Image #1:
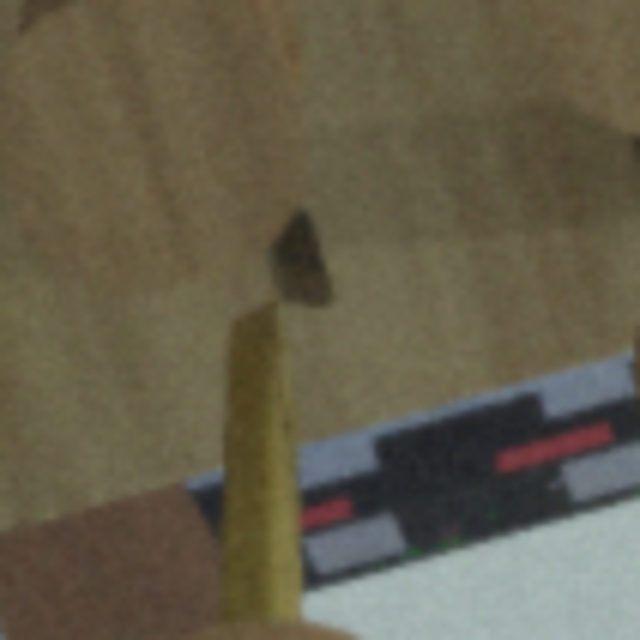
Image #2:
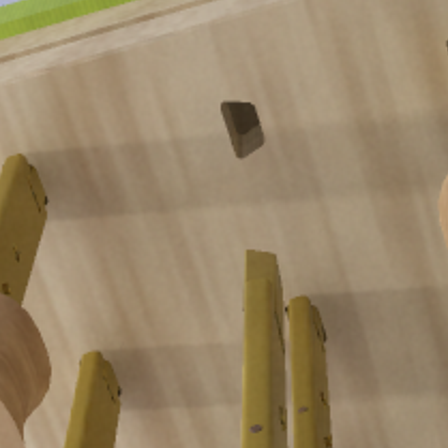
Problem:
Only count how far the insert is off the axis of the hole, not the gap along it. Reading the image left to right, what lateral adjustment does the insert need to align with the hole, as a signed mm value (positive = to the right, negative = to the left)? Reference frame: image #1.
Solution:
+2 mm

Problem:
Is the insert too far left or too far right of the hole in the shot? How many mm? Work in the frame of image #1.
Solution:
Left, 2 mm

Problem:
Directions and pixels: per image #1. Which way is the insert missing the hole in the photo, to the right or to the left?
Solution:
It's missing it to the left.

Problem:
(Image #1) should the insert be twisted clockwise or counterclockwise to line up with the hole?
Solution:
counterclockwise

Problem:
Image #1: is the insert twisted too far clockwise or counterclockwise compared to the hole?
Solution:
clockwise

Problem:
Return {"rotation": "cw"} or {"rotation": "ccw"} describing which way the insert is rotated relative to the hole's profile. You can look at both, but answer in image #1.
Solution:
{"rotation": "cw"}

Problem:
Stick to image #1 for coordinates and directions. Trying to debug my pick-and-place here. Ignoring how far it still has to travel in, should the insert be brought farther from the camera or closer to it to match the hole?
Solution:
Farther
